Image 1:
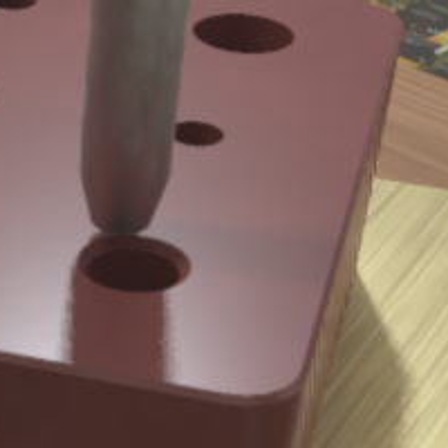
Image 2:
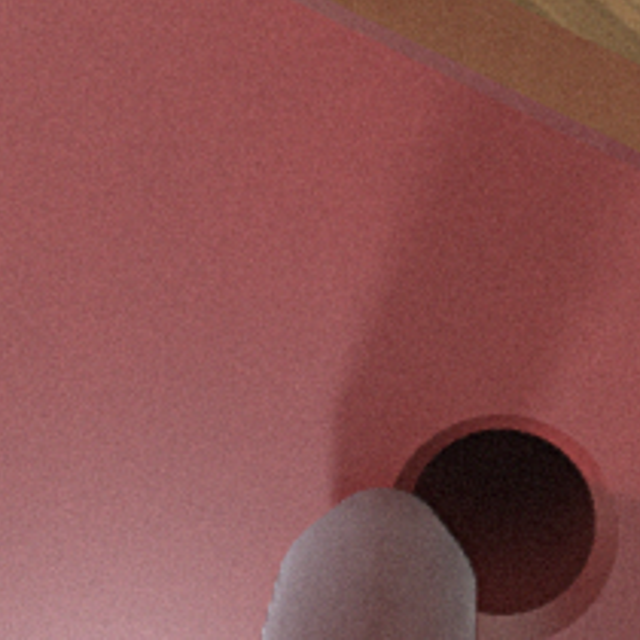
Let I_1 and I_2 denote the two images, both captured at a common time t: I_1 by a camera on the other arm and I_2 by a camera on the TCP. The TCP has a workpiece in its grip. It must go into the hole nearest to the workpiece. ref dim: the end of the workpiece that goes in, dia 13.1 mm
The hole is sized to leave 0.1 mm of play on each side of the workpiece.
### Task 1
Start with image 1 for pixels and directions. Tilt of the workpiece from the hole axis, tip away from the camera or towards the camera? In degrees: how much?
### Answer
0.0°
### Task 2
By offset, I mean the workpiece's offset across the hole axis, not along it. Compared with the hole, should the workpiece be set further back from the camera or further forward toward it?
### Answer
Further forward
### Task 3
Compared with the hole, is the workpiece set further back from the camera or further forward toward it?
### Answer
Further back
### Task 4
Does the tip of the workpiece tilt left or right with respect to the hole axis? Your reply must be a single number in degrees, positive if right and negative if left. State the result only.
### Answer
0.0
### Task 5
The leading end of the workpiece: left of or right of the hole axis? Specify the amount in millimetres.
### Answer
2.5 mm left
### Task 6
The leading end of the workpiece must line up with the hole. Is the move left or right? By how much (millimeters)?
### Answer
2.5 mm right
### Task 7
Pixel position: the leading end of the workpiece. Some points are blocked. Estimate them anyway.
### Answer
[120, 219]
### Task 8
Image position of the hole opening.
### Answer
[134, 263]
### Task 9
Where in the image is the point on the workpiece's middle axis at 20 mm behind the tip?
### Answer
[131, 89]
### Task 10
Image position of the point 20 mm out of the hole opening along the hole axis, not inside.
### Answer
[146, 132]
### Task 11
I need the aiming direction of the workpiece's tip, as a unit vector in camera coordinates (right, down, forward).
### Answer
[-0.03, 0.77, 0.64]
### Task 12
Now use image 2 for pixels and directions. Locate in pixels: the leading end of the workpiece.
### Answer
[382, 551]
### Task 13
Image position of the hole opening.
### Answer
[501, 530]
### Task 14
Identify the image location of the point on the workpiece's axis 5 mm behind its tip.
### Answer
[378, 584]
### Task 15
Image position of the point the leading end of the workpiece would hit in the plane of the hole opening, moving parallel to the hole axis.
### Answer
[384, 536]
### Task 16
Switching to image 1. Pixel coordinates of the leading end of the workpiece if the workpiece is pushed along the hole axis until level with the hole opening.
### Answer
[119, 235]
